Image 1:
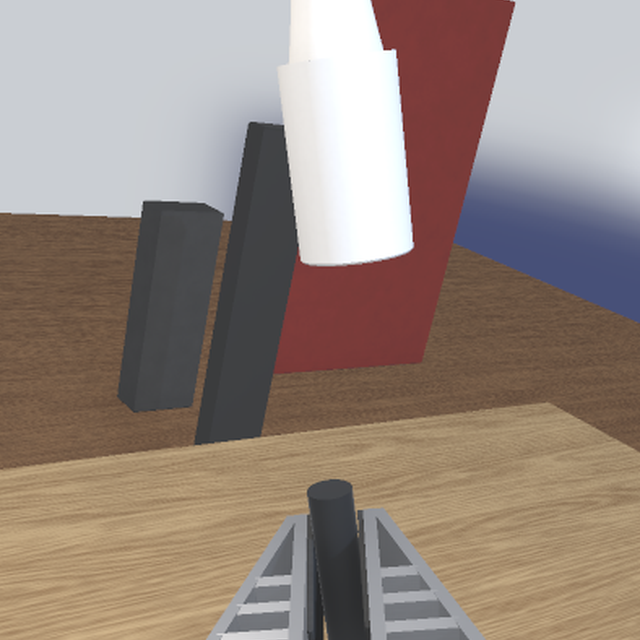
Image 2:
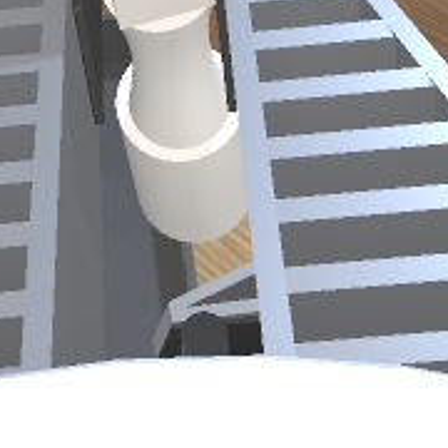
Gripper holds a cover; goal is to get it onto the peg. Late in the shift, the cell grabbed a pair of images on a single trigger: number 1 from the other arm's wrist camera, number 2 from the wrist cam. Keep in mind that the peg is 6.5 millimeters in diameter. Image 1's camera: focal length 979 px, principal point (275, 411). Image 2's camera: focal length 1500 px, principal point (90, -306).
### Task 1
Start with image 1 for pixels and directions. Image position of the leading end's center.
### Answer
(356, 255)
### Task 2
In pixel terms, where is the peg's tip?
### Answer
(329, 489)
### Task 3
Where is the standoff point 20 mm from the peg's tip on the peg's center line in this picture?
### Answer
(311, 356)
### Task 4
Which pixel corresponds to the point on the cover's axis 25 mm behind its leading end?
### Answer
(335, 50)
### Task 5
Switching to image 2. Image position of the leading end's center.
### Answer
(195, 185)
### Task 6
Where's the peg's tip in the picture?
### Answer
(204, 335)
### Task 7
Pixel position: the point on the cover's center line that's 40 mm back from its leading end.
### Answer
(167, 32)
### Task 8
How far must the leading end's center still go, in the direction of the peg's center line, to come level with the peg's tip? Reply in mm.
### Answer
33.0 mm
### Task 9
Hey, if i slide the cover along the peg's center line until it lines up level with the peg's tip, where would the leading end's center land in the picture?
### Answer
(198, 280)
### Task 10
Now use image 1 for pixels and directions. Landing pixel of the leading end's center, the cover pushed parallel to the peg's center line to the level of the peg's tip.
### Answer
(382, 485)
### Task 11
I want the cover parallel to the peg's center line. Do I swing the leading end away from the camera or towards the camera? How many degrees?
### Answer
Away, 3 degrees
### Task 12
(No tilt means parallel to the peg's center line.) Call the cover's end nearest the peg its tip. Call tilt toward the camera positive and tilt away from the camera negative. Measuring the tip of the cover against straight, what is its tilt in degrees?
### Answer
+3°
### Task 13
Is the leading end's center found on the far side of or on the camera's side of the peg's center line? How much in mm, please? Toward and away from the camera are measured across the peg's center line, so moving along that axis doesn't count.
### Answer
Camera's side, 0.8 mm
